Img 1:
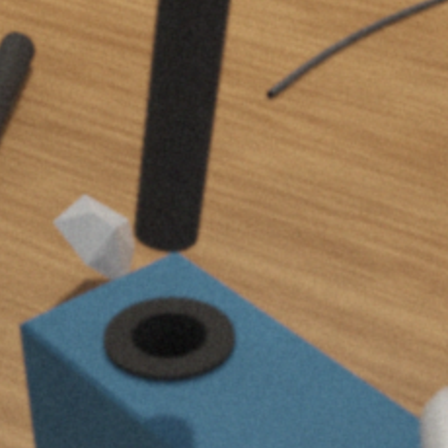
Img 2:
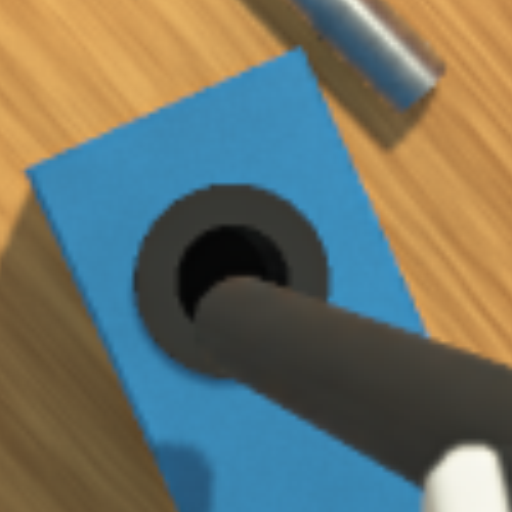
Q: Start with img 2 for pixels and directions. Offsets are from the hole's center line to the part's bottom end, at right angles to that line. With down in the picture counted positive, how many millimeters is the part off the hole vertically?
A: 4.3 mm
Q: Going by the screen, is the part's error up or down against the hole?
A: The error is down on the screen.
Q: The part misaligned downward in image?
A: Yes
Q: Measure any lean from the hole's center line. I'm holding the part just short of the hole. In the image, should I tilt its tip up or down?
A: Down
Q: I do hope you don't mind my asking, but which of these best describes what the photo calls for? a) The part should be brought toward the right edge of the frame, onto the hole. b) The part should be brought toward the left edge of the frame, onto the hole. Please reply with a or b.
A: a
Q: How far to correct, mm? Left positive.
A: -0.7 mm
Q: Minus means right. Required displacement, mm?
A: -0.7 mm
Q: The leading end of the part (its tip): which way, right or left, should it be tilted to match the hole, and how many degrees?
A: Right, 7°
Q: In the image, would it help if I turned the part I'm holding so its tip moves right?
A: Yes
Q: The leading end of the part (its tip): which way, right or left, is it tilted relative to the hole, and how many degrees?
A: Left, 7°
